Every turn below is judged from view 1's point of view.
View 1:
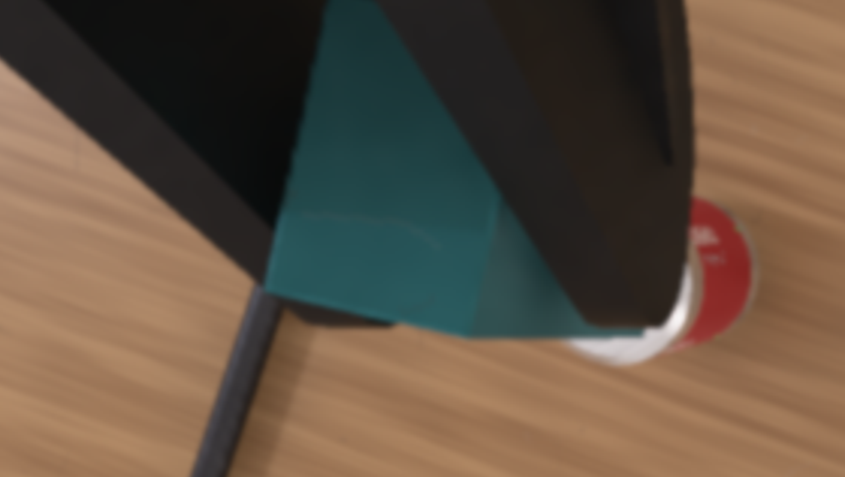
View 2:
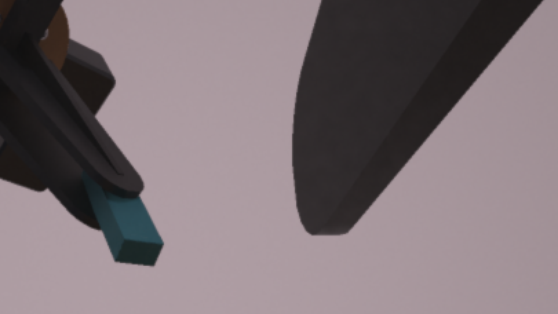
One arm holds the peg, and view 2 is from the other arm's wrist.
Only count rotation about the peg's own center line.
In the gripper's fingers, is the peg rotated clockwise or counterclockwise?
clockwise
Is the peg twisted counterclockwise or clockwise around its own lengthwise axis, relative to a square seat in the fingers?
clockwise
